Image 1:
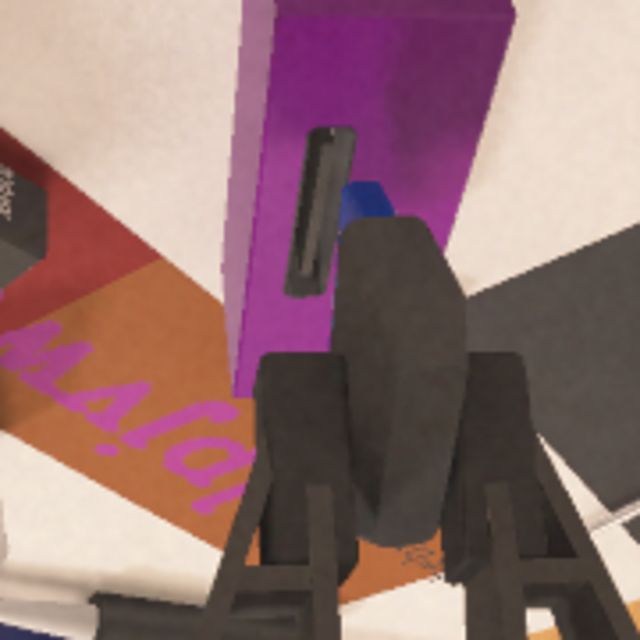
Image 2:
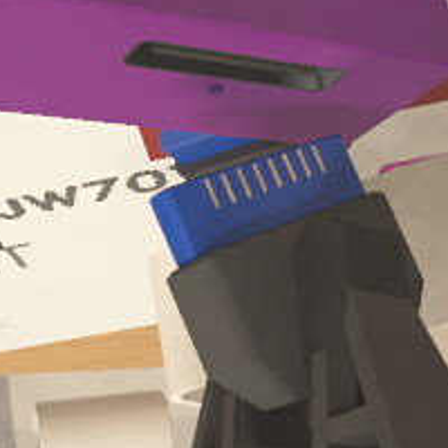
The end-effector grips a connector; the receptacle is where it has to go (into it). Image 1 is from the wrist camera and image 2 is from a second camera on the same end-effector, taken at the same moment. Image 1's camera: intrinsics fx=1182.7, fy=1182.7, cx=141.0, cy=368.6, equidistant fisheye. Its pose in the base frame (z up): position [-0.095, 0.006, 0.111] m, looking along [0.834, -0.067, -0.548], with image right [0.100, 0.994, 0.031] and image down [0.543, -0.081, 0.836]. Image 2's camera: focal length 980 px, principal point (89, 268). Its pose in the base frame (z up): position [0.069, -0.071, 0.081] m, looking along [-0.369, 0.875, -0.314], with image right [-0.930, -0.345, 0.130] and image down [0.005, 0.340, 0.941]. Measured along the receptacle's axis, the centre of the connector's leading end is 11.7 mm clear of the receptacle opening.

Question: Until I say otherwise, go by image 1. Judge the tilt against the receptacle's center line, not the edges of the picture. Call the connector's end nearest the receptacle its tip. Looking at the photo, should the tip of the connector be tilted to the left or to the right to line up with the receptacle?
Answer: To the right.
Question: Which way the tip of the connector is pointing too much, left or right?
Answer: It points too much to the left.
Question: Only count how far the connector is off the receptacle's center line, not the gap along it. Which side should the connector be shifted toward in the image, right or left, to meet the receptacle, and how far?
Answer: Left, 2.3 mm
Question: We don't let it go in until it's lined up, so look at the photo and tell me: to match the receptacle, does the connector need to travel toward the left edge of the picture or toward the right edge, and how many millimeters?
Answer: Toward the left edge, 2.3 mm
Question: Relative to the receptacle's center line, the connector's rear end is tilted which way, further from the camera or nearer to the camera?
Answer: Nearer
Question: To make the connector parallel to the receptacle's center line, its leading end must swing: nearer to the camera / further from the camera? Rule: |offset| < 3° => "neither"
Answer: Nearer
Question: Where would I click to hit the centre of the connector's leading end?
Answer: (351, 297)
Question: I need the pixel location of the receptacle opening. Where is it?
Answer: (317, 218)
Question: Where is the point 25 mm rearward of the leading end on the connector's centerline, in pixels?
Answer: (413, 449)
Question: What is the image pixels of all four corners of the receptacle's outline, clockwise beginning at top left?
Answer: (311, 128), (355, 128), (322, 295), (285, 295)
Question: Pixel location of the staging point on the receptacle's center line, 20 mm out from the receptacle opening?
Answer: (340, 364)
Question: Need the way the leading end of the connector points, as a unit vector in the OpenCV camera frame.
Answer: [-0.09, -0.61, 0.79]
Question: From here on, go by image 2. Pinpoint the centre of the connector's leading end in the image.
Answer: (248, 164)
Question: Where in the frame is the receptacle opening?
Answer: (238, 67)
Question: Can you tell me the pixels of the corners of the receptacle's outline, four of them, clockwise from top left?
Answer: (142, 41), (345, 72), (321, 90), (122, 62)
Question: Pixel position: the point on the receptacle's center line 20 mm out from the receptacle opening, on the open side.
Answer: (269, 221)
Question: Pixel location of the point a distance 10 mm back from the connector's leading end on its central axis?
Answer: (282, 241)
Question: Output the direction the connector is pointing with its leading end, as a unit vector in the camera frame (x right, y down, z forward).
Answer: [-0.39, -0.92, 0.09]
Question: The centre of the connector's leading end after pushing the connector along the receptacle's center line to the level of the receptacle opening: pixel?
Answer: (231, 77)
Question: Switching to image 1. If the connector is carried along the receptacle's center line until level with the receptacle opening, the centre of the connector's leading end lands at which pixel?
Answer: (337, 215)
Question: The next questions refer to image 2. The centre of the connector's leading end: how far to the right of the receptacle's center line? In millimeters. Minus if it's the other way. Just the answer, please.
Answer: -1.1
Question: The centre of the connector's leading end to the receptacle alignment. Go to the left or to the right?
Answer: Right
